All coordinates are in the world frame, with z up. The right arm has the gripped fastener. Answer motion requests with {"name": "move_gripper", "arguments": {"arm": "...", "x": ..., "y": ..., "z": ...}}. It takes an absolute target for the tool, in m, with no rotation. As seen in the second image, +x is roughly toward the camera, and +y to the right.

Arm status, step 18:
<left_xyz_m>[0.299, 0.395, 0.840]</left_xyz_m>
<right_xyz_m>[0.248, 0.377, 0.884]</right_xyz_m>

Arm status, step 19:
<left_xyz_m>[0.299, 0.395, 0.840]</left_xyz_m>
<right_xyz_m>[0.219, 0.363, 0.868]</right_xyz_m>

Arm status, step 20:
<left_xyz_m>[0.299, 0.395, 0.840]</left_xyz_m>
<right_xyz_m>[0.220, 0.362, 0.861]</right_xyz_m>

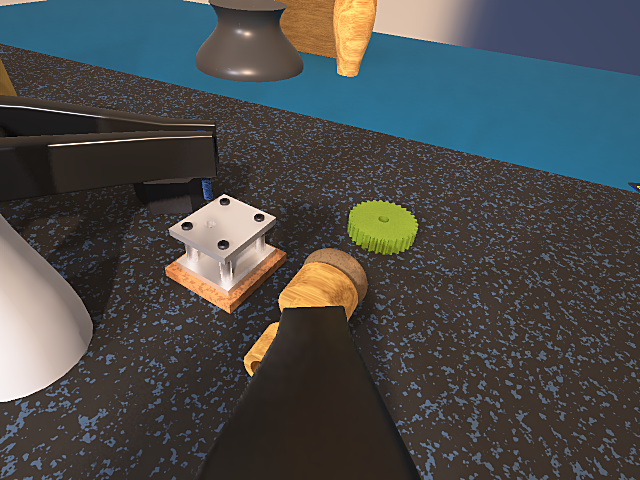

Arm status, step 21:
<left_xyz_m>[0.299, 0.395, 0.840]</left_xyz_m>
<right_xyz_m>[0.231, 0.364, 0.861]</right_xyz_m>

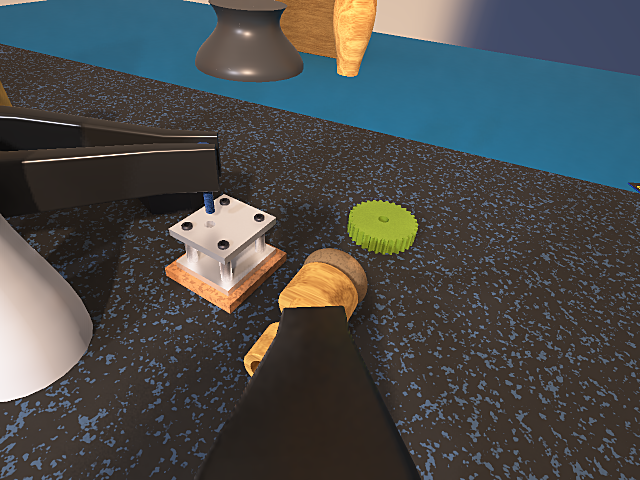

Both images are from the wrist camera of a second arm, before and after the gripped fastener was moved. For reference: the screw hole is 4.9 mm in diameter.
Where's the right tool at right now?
[0.231, 0.364, 0.861]
